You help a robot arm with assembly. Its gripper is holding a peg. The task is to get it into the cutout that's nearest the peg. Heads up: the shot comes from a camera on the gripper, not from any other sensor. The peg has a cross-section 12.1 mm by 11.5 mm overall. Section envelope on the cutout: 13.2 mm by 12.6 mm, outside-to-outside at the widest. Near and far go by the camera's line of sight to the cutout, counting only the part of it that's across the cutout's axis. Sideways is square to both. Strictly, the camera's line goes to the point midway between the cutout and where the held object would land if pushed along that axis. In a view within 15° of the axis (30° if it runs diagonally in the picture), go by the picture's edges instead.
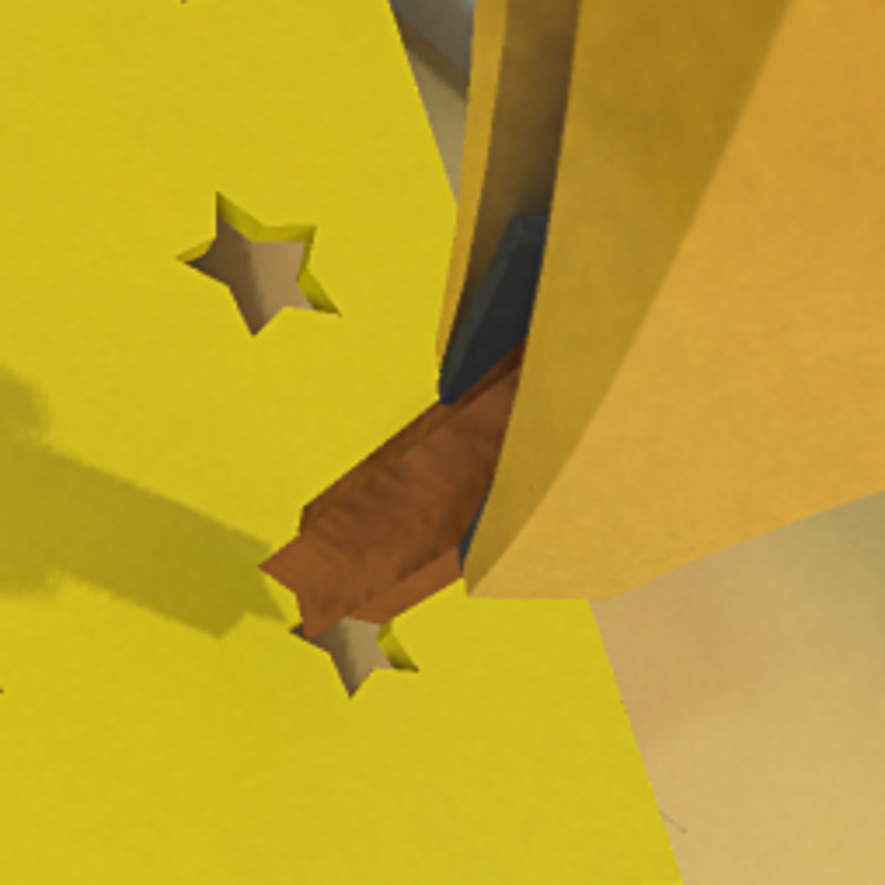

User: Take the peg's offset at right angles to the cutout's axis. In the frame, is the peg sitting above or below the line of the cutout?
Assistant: Above

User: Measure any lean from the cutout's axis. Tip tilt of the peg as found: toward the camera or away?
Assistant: As found, the tip is tilted 7° away from the camera.

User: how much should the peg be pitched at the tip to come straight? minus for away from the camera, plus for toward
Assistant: +7°

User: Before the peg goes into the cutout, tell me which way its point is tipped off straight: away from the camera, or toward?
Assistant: Away

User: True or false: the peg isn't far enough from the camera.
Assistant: True

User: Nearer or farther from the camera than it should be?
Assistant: nearer

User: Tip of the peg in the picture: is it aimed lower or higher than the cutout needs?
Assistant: higher

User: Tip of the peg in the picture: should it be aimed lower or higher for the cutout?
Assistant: lower

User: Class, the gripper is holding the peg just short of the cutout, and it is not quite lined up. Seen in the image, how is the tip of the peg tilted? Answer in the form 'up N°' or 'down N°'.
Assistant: up 6°

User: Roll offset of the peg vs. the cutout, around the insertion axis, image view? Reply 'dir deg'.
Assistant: cw 8
